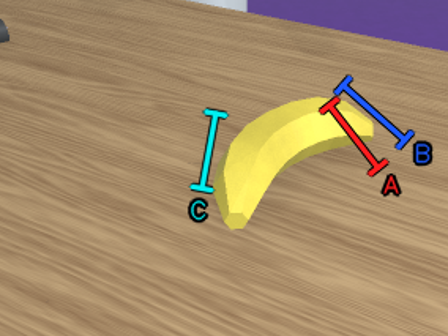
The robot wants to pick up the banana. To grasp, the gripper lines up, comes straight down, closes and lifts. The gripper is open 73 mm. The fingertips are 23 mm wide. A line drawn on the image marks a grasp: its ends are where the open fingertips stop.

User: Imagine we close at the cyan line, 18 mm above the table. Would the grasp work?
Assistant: No
